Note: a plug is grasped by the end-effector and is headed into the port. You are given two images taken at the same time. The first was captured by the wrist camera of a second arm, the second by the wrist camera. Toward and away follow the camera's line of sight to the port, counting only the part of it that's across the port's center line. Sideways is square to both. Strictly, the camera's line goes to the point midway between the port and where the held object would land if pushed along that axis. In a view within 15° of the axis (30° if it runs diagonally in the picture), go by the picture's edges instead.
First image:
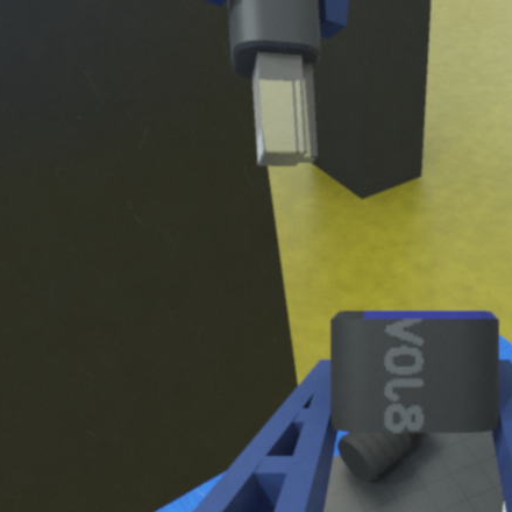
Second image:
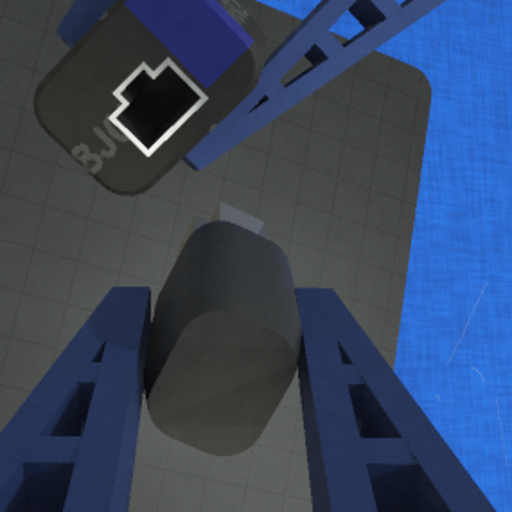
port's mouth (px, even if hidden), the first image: (392, 313)
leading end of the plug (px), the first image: (281, 159)
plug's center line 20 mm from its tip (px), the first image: (273, 32)
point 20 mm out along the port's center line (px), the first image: (392, 191)
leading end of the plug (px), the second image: (223, 247)
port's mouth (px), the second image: (158, 108)
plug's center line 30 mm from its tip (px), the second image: (222, 343)
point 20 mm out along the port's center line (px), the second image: (134, 141)
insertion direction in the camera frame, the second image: [0.07, -0.36, 0.93]
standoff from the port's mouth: 25.2 mm
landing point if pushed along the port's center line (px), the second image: (237, 190)
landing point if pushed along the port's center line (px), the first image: (281, 313)
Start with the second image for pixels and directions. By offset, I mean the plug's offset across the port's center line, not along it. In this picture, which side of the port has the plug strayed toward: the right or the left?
It has strayed toward the right.
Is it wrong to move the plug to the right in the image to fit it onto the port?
Yes
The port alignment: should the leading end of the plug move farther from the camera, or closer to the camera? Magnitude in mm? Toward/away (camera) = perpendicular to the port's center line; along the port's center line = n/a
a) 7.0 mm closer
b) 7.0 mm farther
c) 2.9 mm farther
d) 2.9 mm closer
a
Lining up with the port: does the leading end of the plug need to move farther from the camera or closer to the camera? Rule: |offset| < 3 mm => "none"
closer
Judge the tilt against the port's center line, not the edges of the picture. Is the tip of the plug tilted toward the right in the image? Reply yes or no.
no
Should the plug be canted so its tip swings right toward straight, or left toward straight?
Right
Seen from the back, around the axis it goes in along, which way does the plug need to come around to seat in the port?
Clockwise
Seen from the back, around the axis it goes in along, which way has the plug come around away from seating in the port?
Counterclockwise
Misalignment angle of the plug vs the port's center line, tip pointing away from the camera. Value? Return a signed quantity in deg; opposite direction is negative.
4
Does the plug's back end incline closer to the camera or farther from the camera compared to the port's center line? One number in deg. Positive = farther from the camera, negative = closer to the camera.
-4
